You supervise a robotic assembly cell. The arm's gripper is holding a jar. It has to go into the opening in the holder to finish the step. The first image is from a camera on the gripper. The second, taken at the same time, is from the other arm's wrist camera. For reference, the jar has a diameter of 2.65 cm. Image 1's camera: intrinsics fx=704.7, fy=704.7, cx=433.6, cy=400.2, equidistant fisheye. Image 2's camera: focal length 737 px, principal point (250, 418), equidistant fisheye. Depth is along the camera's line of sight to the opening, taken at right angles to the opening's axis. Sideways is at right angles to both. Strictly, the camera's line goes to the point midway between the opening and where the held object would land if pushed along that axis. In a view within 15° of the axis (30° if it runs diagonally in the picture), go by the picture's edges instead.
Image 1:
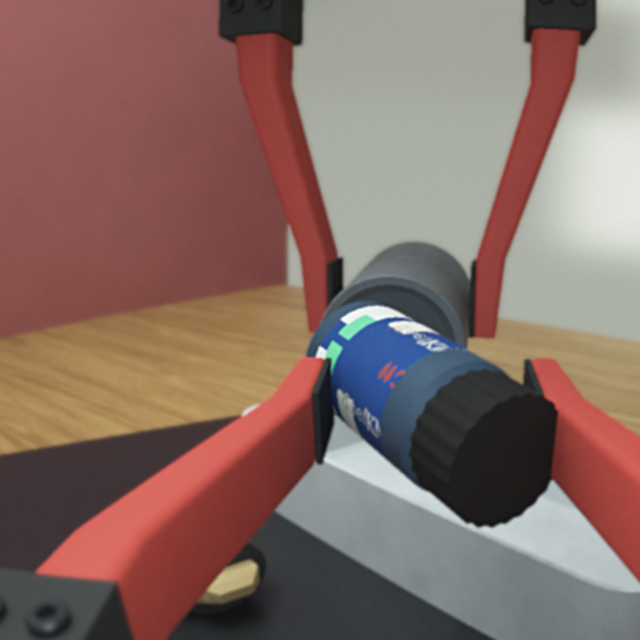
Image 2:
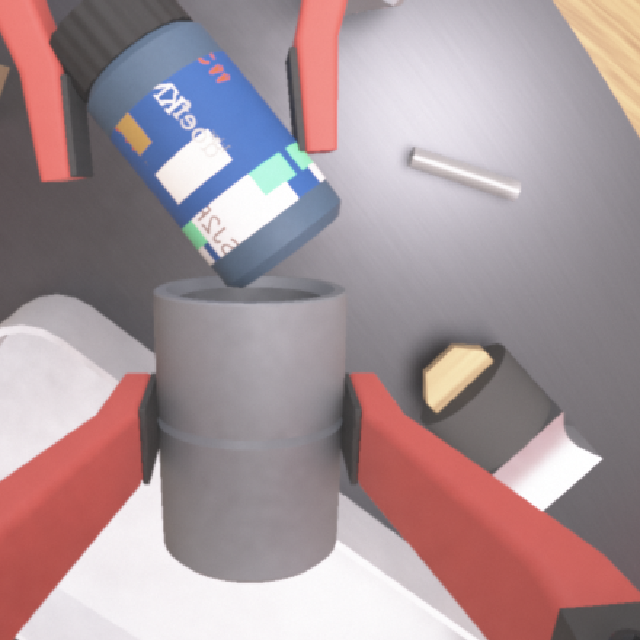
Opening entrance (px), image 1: (390, 349)
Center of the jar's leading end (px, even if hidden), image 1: (354, 354)
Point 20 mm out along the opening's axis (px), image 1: (377, 377)
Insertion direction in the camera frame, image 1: [0.09, -0.37, 0.93]
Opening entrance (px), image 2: (250, 287)
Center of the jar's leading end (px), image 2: (290, 250)
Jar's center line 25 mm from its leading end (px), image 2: (206, 144)
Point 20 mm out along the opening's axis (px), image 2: (250, 180)
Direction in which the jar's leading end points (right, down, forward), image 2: [0.61, 0.77, 0.20]
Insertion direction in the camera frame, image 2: [0.00, 0.95, 0.32]
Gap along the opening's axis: 7 mm
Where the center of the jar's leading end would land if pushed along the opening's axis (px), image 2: (289, 288)
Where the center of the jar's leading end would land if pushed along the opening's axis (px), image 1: (360, 345)
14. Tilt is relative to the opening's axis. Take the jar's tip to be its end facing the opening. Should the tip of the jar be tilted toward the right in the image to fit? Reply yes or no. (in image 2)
no
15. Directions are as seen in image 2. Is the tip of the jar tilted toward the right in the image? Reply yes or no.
yes
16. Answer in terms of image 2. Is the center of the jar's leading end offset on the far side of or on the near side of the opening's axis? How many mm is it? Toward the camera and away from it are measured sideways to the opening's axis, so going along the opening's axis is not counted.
1 mm to the near side
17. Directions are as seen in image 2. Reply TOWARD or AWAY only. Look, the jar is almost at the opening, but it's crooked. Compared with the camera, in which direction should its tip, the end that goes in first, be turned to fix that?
AWAY
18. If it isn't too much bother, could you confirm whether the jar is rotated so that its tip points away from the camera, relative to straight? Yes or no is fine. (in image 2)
No
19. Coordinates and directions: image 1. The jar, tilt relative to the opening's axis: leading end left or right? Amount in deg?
34° left
